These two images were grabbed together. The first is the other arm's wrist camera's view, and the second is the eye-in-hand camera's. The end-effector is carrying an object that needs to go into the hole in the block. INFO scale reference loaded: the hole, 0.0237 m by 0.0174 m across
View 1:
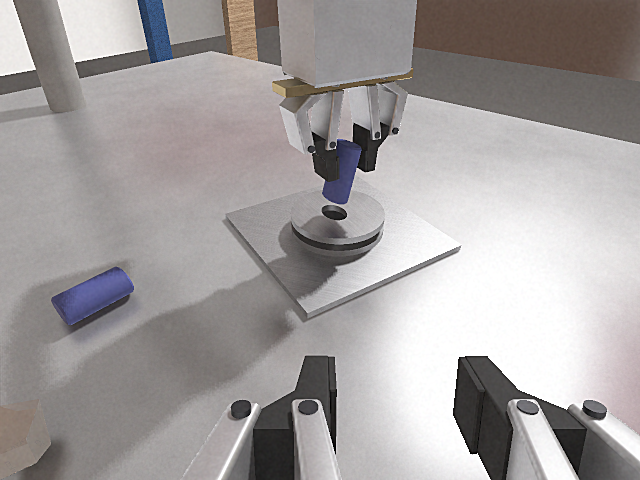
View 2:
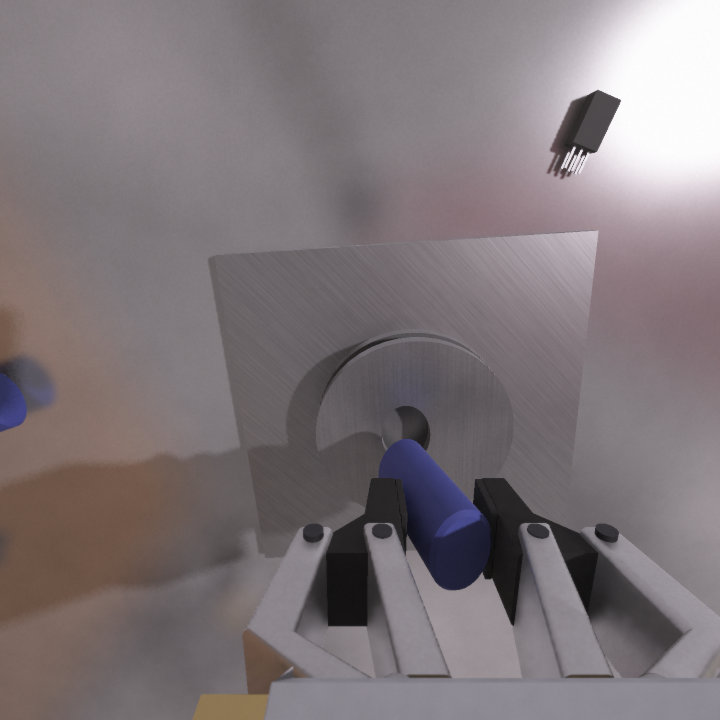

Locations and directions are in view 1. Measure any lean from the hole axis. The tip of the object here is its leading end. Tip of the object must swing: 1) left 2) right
2

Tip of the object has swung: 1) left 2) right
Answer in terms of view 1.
1

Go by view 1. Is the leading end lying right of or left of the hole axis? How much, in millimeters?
Left, 0.1 mm

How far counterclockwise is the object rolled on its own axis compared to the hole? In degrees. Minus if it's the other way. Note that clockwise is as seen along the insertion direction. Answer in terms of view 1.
-3.6

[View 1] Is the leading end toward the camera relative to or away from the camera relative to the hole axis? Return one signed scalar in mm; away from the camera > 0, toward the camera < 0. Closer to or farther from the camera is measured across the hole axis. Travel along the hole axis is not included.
-5.2

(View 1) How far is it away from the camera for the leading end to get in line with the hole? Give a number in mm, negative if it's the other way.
+5.2

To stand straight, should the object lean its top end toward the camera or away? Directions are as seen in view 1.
toward

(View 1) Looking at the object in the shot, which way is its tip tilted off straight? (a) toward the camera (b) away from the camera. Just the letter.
a
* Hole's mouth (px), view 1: (334, 212)
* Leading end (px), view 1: (334, 198)
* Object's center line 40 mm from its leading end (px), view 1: (348, 144)
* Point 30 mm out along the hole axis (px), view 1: (335, 176)
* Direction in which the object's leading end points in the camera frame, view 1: [-0.22, 0.88, 0.42]
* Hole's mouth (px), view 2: (406, 435)
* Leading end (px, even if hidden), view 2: (401, 469)
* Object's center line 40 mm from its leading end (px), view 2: (461, 551)
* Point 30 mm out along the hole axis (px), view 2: (416, 486)
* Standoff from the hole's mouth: 14.8 mm
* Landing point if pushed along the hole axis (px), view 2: (398, 446)
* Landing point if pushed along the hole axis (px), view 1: (333, 216)

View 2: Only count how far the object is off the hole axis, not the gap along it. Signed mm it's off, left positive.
3.6 mm

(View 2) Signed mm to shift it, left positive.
-3.6 mm

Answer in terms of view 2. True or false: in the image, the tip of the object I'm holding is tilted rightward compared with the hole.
False

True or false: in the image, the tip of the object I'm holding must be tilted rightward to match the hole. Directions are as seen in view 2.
True
